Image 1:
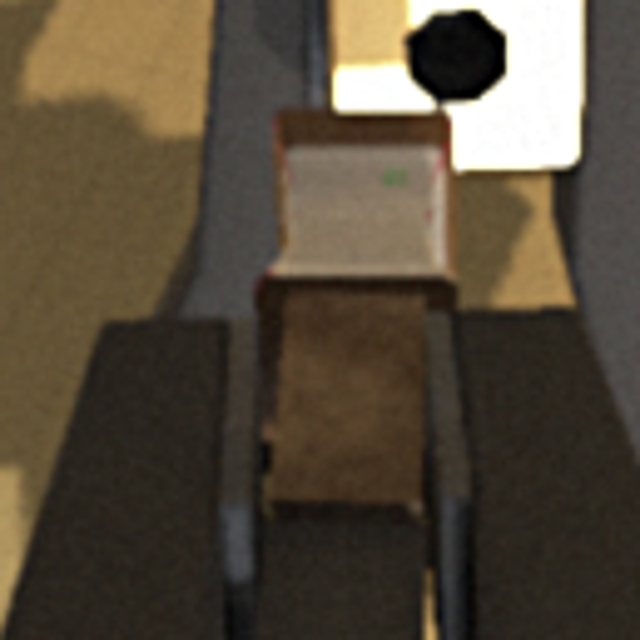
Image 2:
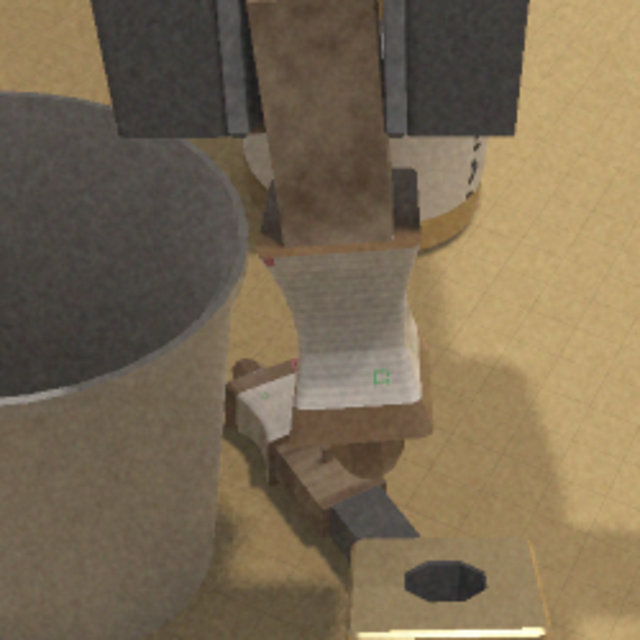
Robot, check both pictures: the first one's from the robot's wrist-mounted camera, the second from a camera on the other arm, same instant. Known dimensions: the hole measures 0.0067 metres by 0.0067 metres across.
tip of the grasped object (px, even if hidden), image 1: [369, 133]
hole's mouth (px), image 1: [457, 56]
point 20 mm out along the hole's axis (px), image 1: [480, 191]
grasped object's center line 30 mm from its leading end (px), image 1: [353, 494]
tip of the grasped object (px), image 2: [370, 464]
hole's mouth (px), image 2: [445, 580]
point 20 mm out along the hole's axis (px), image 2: [446, 359]
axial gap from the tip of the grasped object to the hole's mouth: 1.12 cm
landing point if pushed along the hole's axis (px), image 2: [374, 583]
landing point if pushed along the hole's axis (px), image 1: [365, 62]

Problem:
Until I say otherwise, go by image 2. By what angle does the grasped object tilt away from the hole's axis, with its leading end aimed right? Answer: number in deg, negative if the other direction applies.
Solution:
3

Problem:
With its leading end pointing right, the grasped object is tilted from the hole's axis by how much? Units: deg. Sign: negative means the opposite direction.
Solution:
3

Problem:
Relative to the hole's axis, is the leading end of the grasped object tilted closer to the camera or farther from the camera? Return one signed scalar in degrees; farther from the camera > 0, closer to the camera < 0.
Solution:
12

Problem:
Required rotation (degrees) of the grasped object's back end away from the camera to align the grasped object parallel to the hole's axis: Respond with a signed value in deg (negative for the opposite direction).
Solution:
12

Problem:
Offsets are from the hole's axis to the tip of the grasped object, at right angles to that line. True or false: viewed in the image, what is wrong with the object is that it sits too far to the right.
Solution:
False

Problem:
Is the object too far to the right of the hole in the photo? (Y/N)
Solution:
N

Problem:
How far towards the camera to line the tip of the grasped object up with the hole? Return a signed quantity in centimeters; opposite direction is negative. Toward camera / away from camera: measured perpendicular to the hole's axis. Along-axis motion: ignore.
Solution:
-0.03
